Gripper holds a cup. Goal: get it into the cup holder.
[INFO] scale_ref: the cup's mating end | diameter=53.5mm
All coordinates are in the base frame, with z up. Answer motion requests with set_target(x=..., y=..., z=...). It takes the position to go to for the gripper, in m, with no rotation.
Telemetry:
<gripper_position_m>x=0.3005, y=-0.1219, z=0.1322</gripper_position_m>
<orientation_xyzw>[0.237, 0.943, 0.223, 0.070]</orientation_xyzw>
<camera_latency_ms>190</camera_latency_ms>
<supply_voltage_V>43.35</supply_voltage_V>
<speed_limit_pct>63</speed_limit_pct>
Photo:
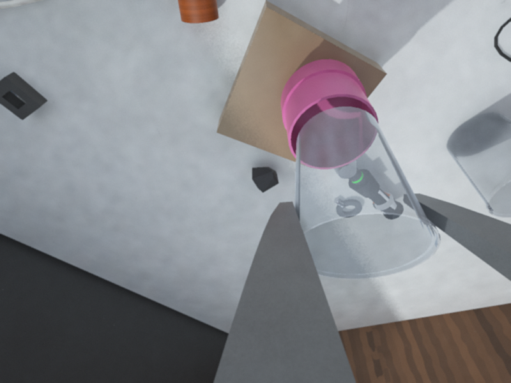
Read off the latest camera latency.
190 ms
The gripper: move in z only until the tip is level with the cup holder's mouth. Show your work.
Now at x=0.3005, y=-0.1219, z=0.1322
Move by x=0.0000, y=0.0000, z=-0.0071
x: 0.3005 + 0.0000 = 0.3005
y: -0.1219 + 0.0000 = -0.1219
z: 0.1322 - 0.0071 = 0.1251
Answer: set_target(x=0.3005, y=-0.1219, z=0.1251)
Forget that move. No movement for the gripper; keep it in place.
set_target(x=0.3005, y=-0.1219, z=0.1322)
